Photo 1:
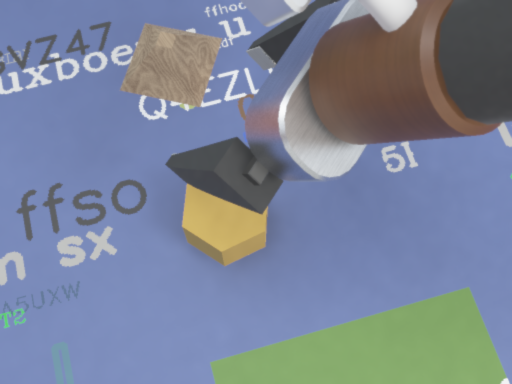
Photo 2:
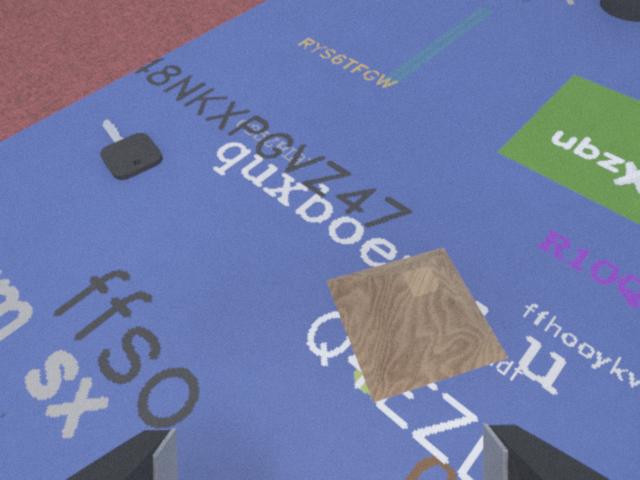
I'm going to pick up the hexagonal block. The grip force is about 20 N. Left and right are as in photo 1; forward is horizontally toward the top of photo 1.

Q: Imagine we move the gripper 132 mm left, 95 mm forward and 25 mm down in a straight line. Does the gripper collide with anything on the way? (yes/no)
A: no
